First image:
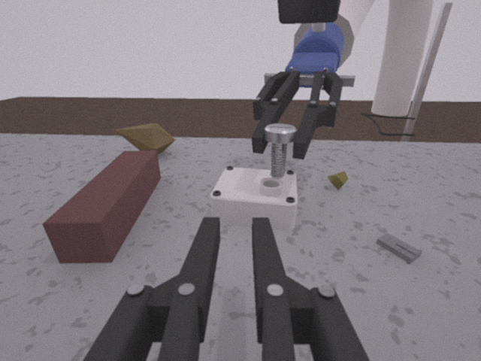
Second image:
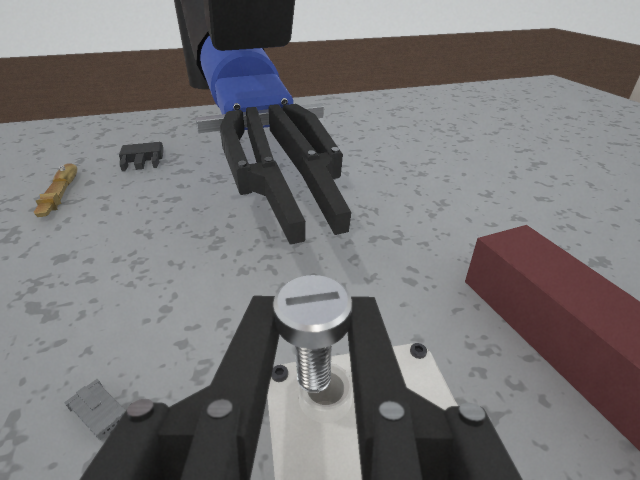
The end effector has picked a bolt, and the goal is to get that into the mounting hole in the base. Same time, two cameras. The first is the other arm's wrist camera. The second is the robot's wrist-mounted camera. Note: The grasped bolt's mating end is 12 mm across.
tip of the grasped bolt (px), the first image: (277, 175)
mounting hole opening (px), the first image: (271, 182)
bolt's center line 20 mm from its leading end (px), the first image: (279, 151)
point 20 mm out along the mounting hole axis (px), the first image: (272, 159)
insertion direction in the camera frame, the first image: [0.00, 0.89, 0.45]
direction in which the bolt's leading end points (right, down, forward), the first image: [0.00, 0.89, 0.45]
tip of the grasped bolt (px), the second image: (313, 378)
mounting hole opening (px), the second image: (325, 384)
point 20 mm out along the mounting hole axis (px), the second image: (326, 349)
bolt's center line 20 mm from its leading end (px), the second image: (313, 340)
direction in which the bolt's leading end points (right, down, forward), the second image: [0.00, 0.81, 0.59]
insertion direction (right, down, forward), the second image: [0.00, 0.81, 0.59]
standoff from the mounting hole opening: 6 mm
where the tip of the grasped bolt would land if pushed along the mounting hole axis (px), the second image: (314, 388)
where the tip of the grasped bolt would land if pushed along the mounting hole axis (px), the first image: (276, 182)
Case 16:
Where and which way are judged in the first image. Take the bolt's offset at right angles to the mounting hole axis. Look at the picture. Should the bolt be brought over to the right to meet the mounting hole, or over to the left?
left
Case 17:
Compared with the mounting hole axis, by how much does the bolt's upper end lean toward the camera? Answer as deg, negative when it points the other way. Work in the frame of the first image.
0
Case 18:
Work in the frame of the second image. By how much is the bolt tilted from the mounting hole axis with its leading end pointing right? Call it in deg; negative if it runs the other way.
0
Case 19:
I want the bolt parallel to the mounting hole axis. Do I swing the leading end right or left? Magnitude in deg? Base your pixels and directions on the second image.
0°
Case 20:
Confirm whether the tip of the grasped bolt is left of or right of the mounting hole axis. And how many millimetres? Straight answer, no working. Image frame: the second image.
left, 4 mm
